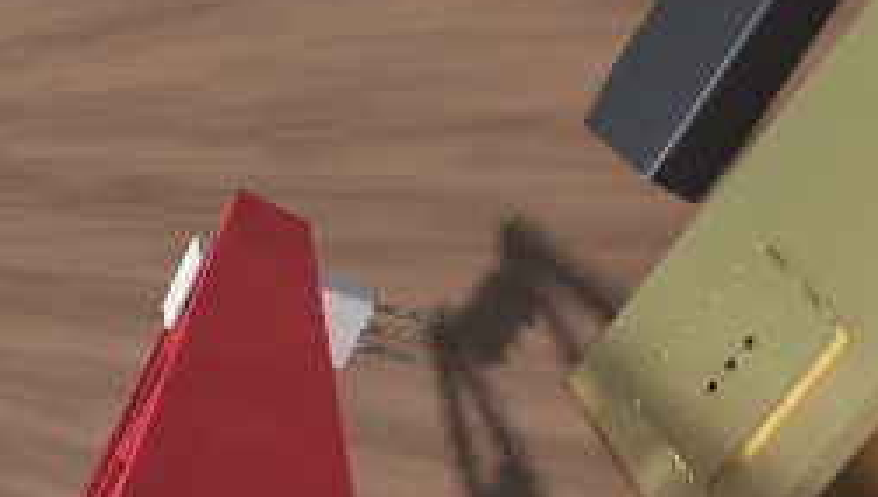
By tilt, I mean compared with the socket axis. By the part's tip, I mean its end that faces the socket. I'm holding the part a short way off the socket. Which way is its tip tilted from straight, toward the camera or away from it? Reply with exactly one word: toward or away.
toward
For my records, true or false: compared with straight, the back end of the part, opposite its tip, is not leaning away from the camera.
False
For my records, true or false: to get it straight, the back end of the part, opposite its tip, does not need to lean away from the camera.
True
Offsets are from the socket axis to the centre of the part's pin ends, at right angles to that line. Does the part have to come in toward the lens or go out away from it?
in
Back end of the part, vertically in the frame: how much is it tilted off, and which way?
9°, down
